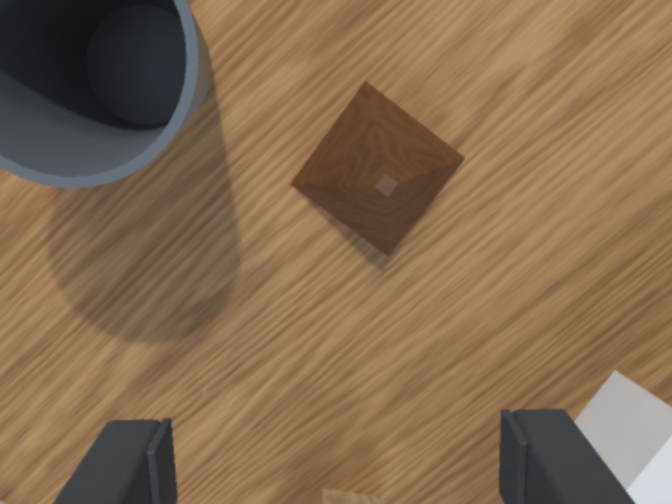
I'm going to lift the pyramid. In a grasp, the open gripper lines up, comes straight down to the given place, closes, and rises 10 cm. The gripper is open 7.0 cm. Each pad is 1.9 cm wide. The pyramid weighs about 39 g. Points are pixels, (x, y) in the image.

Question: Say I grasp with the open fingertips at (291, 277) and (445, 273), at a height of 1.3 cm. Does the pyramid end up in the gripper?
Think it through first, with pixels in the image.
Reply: Way in: clear.
Between the pads: nothing. They close 0.5 cm to the side of it.
Answer: No.
